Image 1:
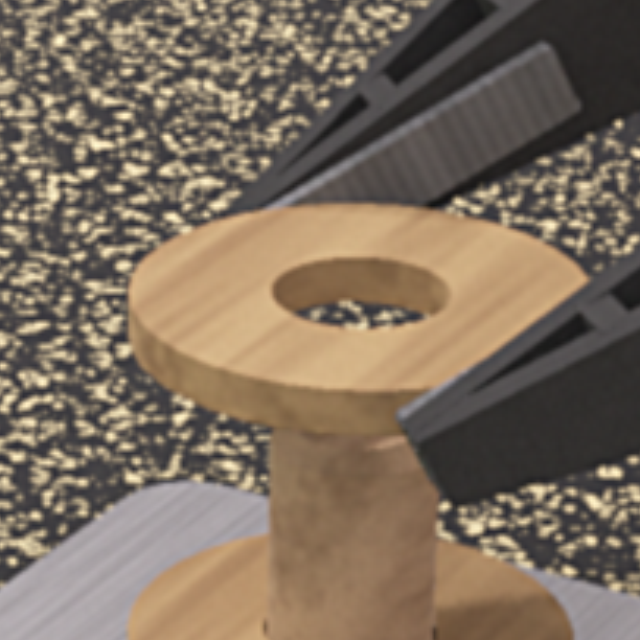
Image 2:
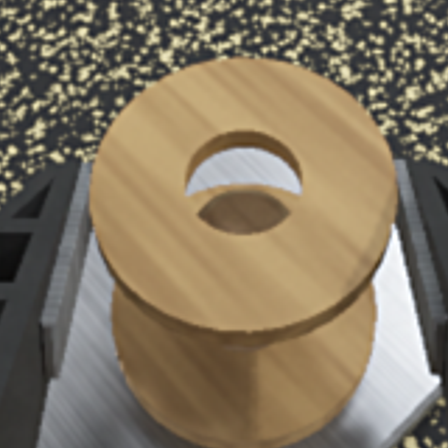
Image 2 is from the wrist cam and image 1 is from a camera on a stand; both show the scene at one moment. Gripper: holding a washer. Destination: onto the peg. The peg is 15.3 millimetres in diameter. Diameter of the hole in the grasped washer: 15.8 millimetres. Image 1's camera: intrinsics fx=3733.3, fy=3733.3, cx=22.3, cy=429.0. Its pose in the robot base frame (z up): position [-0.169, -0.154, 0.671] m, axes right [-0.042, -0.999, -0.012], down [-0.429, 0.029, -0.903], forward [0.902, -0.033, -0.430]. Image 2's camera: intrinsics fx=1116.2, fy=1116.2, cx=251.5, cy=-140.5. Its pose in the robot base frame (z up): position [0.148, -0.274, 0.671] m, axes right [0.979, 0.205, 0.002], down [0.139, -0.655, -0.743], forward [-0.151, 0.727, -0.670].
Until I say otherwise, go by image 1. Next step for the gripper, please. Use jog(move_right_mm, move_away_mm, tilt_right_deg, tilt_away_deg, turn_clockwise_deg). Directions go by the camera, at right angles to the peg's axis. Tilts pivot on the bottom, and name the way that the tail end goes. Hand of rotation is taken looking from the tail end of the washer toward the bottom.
jog(-0.1, 0.0, 0, 0, 0)

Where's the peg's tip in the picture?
(356, 421)

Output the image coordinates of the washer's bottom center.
(359, 337)

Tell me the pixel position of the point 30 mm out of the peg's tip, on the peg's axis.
(365, 105)

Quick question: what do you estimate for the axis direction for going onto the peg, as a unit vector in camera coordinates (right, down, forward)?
[0.01, 0.90, 0.43]

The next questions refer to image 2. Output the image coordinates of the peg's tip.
(243, 229)

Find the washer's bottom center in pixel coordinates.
(243, 198)

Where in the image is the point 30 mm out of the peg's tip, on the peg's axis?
(243, 101)

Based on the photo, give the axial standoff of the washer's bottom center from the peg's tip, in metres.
0.0082 m

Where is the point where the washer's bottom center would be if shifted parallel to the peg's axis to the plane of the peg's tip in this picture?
(243, 229)

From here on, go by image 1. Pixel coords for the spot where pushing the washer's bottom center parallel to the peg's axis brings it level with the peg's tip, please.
(357, 421)

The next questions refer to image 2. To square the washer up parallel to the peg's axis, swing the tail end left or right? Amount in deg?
0 deg
